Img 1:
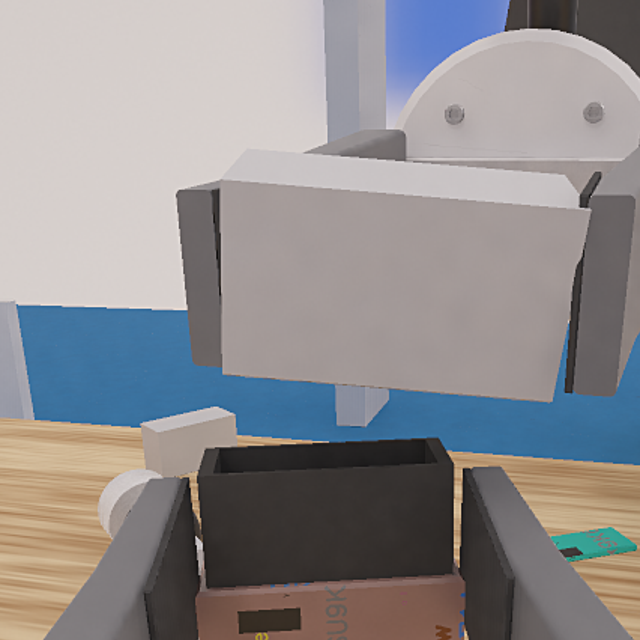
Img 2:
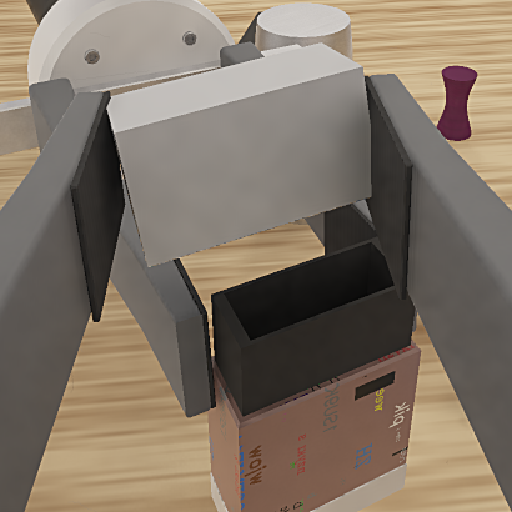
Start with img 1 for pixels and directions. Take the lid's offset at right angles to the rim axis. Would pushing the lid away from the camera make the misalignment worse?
No
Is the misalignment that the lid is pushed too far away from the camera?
No
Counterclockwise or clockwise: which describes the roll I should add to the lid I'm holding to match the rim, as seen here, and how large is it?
Counterclockwise, 7°.
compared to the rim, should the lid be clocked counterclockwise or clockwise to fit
counterclockwise
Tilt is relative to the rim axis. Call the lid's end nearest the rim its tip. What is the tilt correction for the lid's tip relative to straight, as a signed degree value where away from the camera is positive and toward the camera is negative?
-12°
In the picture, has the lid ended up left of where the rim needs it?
No
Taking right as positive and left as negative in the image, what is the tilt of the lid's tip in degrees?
-5°
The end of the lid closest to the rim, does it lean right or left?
It leans left.
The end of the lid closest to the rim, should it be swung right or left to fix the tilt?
It should be swung right.
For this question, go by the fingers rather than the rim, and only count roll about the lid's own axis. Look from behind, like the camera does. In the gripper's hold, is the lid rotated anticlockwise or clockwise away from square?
It's rotated anticlockwise by 14 degrees.
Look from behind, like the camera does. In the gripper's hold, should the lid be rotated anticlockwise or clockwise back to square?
It should be rotated clockwise by 14 degrees.
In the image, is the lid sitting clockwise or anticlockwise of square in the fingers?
anticlockwise
